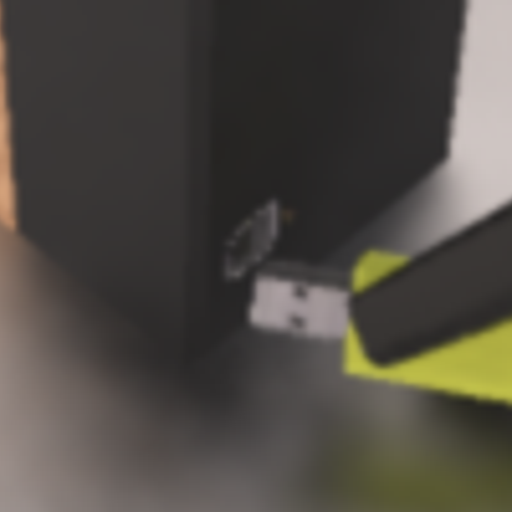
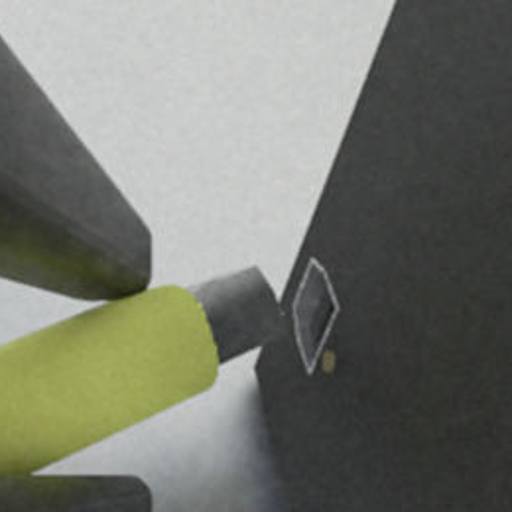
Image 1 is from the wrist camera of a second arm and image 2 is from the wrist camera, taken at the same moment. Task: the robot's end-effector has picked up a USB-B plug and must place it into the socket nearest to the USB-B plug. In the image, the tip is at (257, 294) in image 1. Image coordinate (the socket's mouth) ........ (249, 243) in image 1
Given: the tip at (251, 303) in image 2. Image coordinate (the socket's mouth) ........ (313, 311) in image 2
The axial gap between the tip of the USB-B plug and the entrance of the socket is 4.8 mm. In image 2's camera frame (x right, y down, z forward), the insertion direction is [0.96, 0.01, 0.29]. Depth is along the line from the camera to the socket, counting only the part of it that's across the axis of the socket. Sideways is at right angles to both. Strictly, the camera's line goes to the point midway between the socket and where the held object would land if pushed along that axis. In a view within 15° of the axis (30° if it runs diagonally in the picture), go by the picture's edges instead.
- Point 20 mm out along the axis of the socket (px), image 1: (372, 333)
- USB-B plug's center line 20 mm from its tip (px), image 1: (420, 322)
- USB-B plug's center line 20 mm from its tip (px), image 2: (102, 369)
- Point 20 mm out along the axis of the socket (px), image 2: (115, 303)
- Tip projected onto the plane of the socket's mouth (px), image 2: (296, 305)
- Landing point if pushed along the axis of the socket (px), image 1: (229, 273)

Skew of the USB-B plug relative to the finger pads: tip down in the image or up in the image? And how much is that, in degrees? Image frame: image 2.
21° up

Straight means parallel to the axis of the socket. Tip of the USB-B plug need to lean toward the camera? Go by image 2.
Yes

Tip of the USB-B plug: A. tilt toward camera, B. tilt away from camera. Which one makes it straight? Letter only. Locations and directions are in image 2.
A

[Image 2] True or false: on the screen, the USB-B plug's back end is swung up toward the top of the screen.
False

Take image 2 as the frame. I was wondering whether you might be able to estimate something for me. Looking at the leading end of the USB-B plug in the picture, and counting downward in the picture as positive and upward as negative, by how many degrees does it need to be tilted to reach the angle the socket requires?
+19°

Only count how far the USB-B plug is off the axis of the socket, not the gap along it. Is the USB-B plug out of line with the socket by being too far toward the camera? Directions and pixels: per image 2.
No

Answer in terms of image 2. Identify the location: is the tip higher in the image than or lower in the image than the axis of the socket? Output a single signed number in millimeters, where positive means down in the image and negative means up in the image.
-1

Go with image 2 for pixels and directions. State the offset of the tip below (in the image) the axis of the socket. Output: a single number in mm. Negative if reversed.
-1

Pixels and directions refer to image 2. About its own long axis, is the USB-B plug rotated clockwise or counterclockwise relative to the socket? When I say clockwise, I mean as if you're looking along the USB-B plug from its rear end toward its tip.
Clockwise

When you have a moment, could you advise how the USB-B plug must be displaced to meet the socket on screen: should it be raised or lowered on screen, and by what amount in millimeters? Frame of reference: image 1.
Raised, 5 mm

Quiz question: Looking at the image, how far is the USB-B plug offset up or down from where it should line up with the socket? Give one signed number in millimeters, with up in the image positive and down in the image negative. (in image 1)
-5 mm
